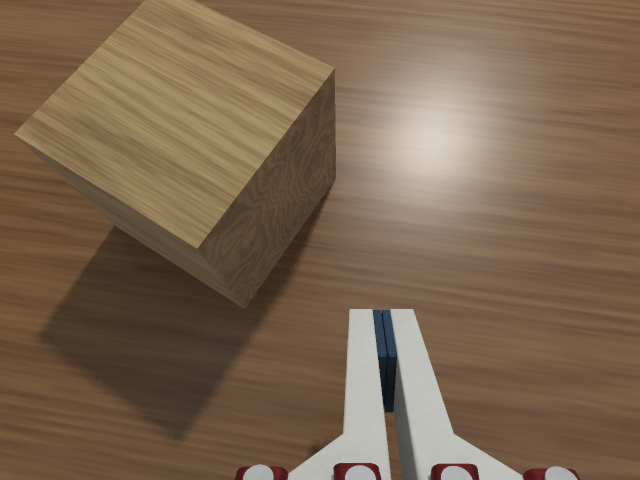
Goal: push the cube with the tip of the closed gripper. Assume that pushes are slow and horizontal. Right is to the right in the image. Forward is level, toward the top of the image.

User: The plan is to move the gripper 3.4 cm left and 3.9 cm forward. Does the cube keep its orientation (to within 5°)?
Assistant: Yes.

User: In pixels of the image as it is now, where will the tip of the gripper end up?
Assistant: (246, 193)
